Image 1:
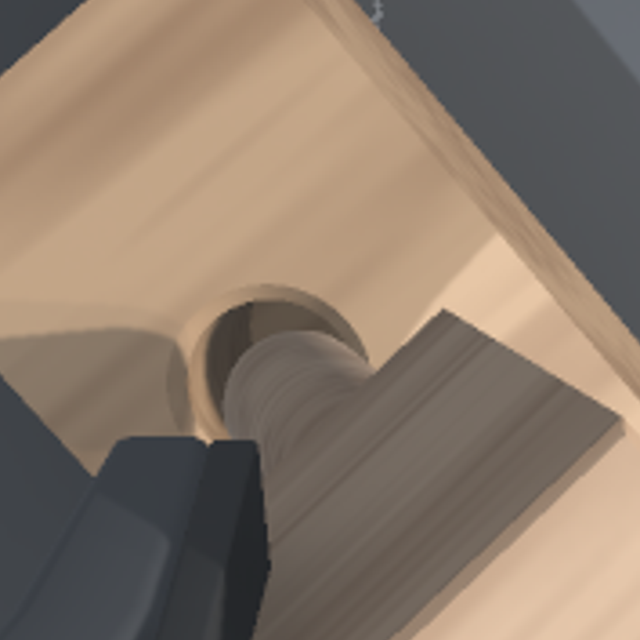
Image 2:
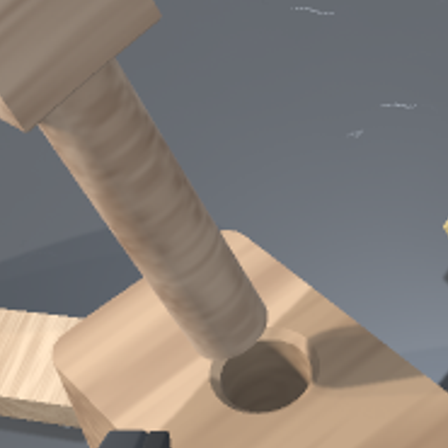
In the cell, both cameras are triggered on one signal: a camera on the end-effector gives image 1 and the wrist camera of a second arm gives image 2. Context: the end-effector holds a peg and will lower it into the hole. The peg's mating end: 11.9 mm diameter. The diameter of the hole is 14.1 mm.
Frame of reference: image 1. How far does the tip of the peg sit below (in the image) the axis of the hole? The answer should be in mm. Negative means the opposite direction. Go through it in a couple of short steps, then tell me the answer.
Tip at [299, 405], hole at [270, 387]
Gap along the axis ≈ 10.4 mm
Pushed straight in, it lands at [315, 385]
Its miss has a component of 1.2 px up in the image
Scale that way ≈ 12.15 px/mm
Offset = 1.2 / 12.15 = 0.1 mm
So: -0.1

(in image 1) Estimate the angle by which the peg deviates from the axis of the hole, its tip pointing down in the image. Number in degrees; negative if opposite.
-1

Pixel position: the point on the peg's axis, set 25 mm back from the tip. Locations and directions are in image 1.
[354, 464]

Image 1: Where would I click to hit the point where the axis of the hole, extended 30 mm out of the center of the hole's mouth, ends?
[213, 452]

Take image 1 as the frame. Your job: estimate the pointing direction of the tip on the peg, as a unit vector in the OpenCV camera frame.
[-0.32, -0.24, 0.92]

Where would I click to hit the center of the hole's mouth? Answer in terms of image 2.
[264, 369]

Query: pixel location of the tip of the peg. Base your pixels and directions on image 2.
[230, 327]

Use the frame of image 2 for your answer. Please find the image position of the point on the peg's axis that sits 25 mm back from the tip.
[152, 209]

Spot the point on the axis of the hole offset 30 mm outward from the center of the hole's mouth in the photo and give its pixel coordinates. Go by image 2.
[236, 226]

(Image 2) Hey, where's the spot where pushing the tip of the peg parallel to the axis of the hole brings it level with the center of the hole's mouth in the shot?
[240, 372]

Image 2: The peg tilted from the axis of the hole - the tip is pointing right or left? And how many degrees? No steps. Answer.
15 deg right

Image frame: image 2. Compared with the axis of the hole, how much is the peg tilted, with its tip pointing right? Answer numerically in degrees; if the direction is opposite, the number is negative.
+15
